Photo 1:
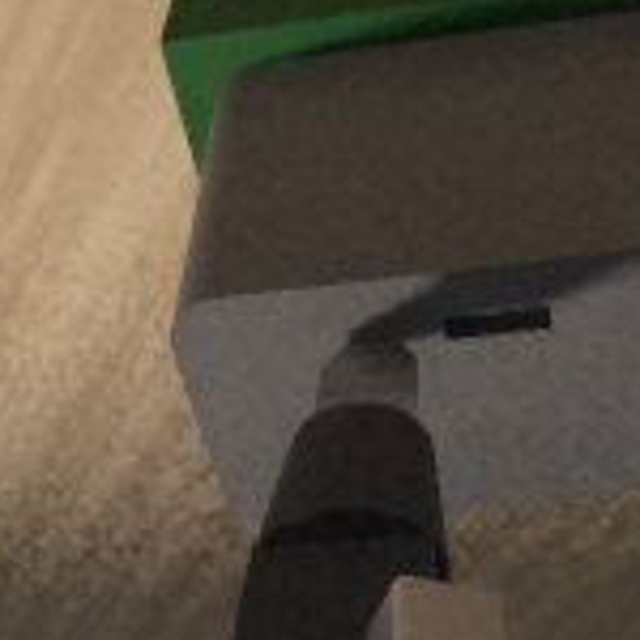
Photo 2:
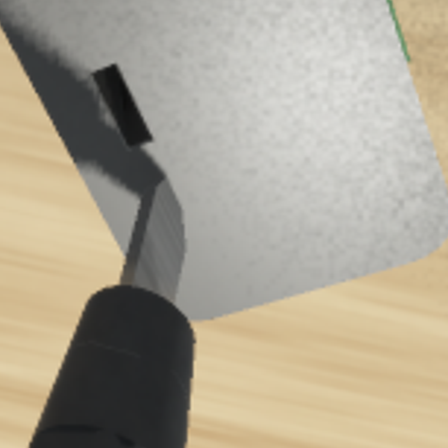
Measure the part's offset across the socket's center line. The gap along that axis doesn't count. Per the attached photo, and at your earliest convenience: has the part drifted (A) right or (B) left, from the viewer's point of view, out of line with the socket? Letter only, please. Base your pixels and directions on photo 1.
B
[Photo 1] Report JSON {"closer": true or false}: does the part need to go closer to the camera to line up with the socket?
{"closer": true}
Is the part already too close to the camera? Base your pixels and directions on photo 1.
No
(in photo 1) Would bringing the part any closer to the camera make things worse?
No
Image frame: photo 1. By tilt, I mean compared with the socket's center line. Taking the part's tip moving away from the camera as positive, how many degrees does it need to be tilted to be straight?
-15°
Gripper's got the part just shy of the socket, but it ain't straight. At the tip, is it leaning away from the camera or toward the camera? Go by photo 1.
Away
